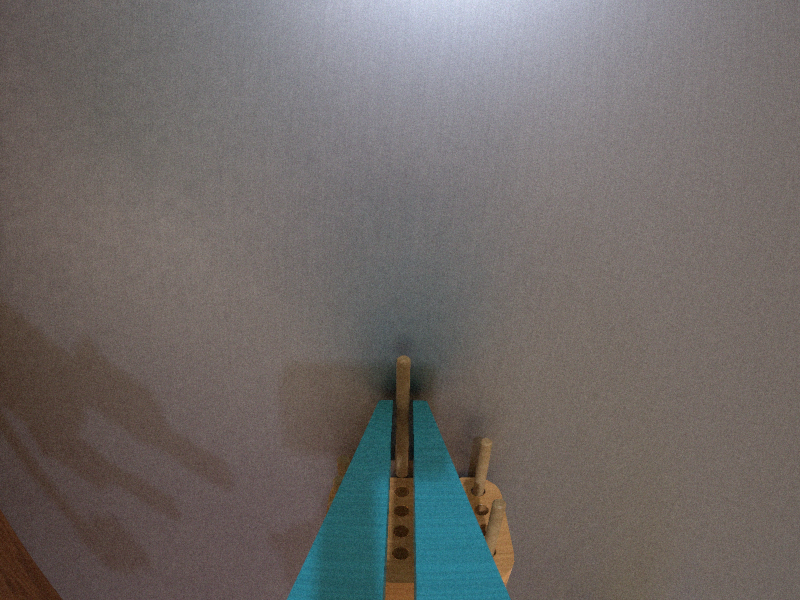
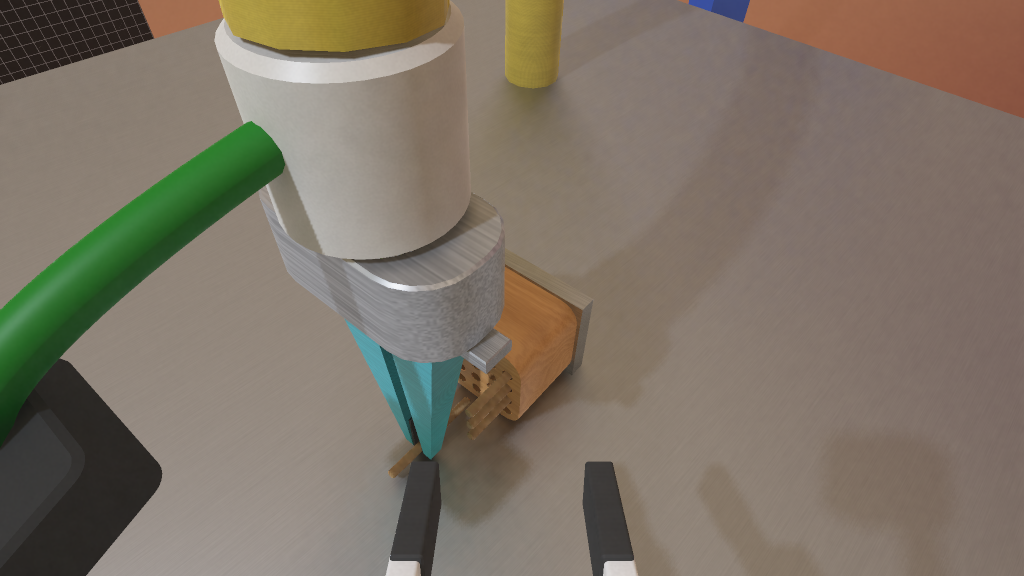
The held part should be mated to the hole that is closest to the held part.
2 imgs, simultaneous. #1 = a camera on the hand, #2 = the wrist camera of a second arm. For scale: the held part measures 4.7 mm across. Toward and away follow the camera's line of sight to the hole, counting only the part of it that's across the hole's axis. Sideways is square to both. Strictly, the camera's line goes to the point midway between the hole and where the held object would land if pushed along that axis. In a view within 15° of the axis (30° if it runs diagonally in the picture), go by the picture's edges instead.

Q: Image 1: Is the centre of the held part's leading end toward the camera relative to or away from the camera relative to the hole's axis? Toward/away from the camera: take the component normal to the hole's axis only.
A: away

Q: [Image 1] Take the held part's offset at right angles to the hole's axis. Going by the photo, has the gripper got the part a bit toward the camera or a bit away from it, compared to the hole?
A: A bit away from the camera, 3.2 mm.

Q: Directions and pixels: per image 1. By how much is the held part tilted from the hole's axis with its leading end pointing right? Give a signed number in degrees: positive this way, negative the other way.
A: 0

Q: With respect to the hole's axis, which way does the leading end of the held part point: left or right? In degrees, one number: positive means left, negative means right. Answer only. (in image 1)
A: 0
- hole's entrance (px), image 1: (401, 491)
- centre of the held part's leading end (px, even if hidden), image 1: (401, 474)
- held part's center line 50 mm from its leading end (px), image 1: (403, 373)
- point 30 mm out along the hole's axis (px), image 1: (402, 437)
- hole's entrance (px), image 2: (476, 388)
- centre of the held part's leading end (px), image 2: (468, 399)
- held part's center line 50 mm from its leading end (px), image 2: (400, 466)
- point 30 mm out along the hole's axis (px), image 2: (437, 425)
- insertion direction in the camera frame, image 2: [0.63, -0.56, 0.54]
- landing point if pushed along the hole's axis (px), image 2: (476, 391)
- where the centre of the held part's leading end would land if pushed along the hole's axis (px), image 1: (401, 486)
